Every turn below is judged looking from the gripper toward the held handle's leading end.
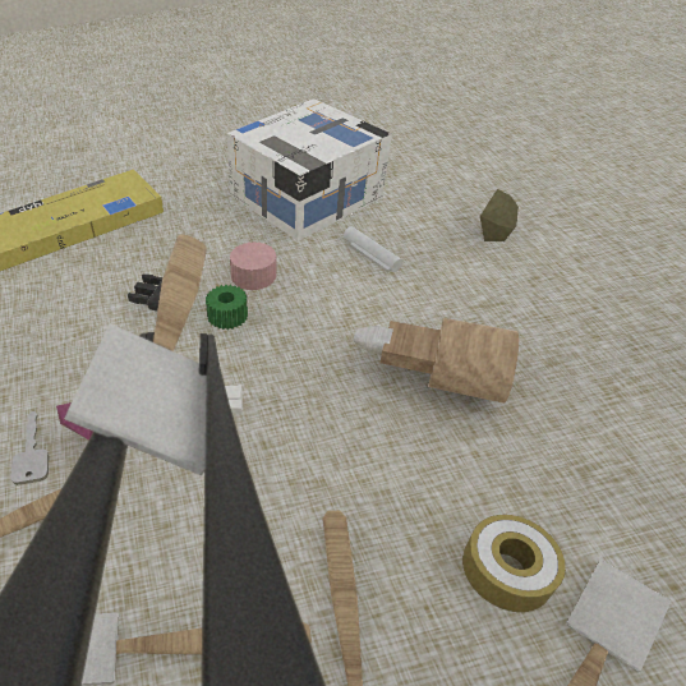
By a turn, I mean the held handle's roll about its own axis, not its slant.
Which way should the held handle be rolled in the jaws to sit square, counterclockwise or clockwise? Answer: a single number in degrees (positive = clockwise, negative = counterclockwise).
-24

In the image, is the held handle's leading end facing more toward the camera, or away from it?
away

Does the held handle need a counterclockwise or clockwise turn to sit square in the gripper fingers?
counterclockwise
